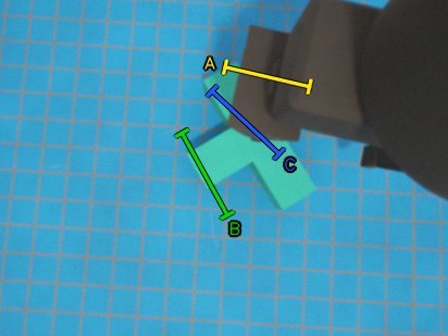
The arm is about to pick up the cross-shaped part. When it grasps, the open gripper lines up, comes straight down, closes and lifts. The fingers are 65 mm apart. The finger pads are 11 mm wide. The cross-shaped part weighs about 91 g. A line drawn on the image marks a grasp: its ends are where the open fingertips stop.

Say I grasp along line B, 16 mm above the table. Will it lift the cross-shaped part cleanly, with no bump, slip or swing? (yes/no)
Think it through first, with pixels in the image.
Open fingertips: [181, 133] and [227, 215]
Way in: clear.
The fingers overlap it by 6 mm from their tips.
Width at the pads: 27 mm
Once gripped, the pads press on it head-on.
Weight: about 91 g
Center of mass: [256, 136], 46 mm horizontally from the middle of where it's gripped
The pads can hold that.
Answer: yes
